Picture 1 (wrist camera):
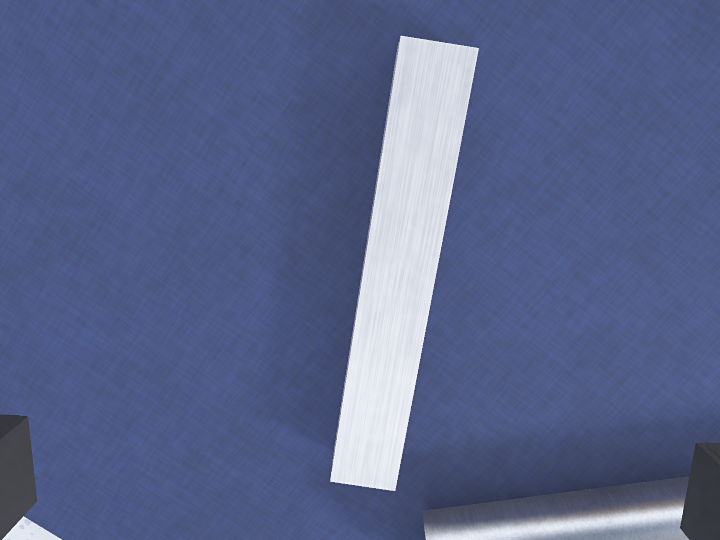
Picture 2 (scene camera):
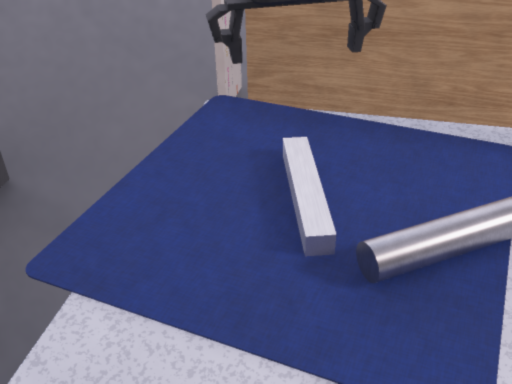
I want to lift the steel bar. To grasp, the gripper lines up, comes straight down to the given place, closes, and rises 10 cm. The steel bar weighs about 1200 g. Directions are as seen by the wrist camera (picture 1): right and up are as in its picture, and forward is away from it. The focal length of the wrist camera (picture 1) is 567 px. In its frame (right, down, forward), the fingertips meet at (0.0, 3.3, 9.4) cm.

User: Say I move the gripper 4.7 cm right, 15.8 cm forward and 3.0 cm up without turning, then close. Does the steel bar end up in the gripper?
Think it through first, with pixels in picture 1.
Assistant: Open fingertips: (343, 272) and (586, 281)
Their height above the table: 1.0 cm
Way in: clear.
The fingers overlap it by 1.6 cm from their tips.
Width at the pads: 2.9 cm
Once gripped, the pads press on it head-on.
Weight: about 1200 g
Center of mass: (396, 277), 0.1 cm horizontally from the middle of where it's gripped
The pads can hold that.
Answer: Yes.

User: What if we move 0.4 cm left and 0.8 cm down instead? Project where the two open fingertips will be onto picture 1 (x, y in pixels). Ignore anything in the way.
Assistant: (11, 507) and (664, 534)

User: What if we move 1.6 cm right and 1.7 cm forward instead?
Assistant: (163, 430) and (718, 452)
